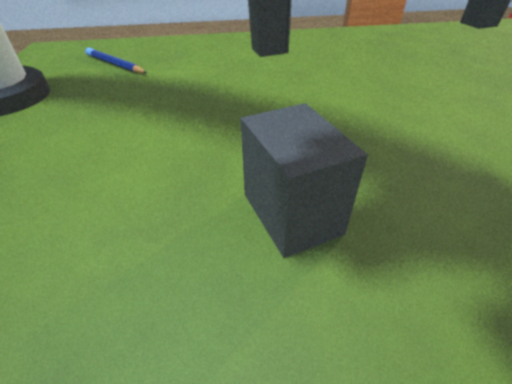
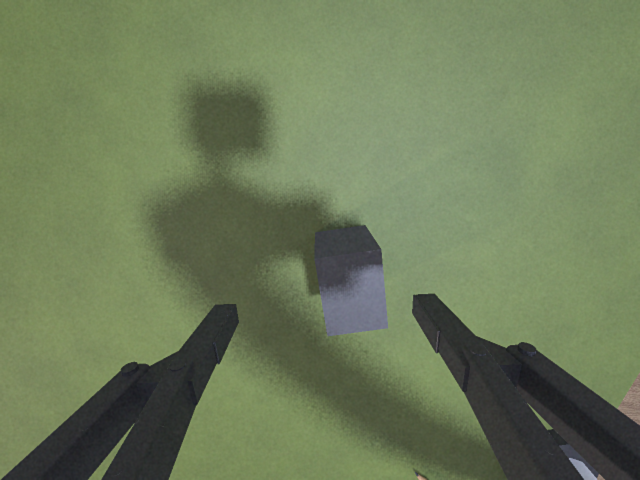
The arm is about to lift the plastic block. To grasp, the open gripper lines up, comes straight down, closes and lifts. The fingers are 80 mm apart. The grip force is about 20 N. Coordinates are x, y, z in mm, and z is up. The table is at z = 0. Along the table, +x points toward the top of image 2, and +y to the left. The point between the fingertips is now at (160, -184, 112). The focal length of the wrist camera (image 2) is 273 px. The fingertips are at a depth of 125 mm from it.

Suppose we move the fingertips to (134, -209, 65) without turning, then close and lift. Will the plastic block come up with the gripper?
No

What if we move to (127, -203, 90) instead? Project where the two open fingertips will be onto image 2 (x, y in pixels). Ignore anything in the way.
(285, 340) and (425, 333)

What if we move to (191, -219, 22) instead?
(315, 207) and (423, 201)

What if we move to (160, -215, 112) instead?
(305, 311) and (479, 302)

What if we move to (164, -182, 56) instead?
(256, 258) and (380, 251)
